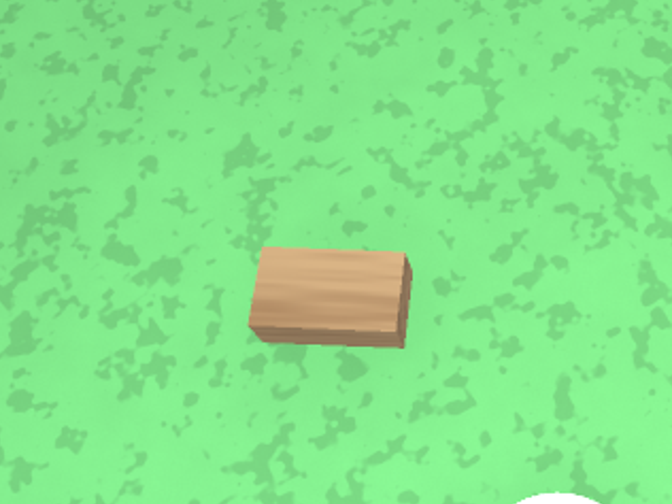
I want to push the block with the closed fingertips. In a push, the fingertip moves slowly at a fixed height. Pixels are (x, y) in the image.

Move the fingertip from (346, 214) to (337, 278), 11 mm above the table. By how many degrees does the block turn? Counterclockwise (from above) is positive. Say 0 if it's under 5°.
0
